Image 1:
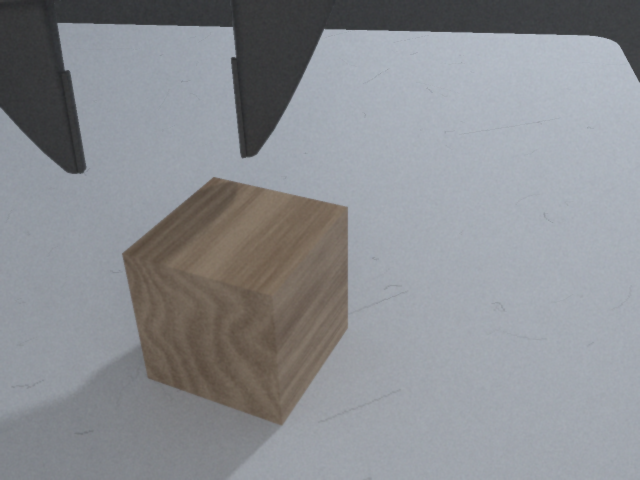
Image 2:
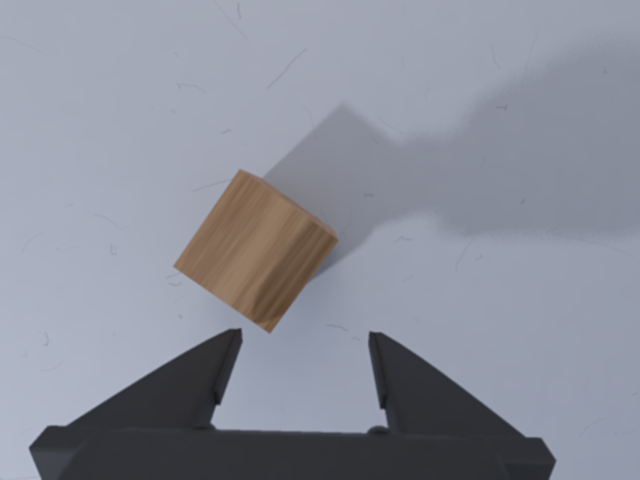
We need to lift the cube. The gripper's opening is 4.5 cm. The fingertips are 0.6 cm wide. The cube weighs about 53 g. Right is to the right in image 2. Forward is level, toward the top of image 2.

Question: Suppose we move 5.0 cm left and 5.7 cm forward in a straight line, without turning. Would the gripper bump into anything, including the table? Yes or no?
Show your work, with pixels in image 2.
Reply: Path of the gripper's tip: (305, 336) to (156, 173)
Height above the table: 5.2 cm to 5.2 cm
Nothing is in the way.
Answer: No
